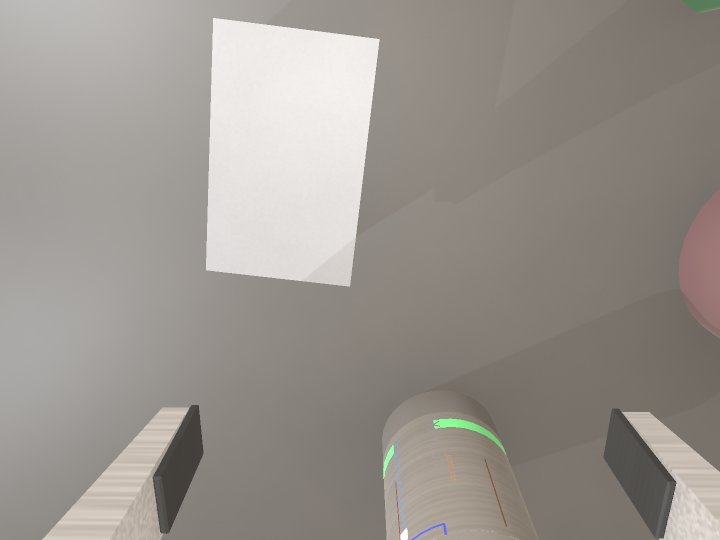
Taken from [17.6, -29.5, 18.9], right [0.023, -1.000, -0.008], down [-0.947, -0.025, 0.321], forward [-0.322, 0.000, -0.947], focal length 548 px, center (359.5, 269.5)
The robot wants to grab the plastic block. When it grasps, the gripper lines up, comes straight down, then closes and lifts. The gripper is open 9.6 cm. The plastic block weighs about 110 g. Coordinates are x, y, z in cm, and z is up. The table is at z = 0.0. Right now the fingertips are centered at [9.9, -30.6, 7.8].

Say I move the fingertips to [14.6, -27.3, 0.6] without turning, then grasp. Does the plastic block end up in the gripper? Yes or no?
Yes

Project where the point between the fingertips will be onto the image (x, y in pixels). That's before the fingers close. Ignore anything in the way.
[295, 179]

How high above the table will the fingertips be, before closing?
0.6 cm
